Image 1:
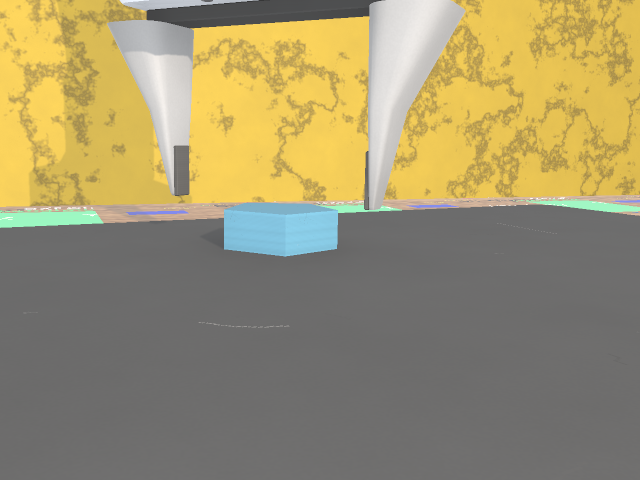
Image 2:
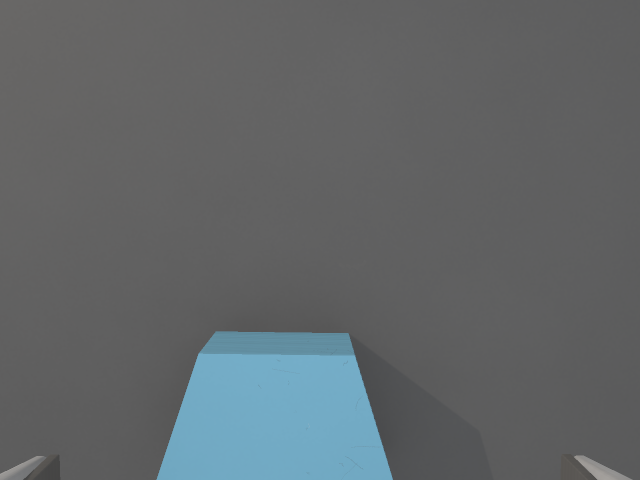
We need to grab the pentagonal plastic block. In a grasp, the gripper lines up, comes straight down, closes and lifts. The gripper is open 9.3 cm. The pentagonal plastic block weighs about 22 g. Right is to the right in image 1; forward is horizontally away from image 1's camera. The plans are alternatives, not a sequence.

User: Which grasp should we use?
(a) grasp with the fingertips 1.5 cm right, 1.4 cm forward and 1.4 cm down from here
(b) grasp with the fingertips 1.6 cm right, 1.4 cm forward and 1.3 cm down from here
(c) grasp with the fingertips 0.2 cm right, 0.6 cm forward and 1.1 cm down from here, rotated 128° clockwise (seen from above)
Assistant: (c)

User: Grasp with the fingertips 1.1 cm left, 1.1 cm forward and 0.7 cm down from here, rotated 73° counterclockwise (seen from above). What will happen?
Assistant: A finger catches its edge, and pushes it aside.

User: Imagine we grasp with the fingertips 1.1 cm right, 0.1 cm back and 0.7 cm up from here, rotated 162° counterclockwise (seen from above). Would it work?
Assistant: No.

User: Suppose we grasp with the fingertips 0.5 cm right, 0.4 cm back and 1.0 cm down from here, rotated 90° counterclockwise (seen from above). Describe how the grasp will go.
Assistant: It's held firmly, and lifts cleanly.

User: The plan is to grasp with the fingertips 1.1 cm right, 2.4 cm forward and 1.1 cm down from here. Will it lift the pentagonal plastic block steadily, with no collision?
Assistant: No.
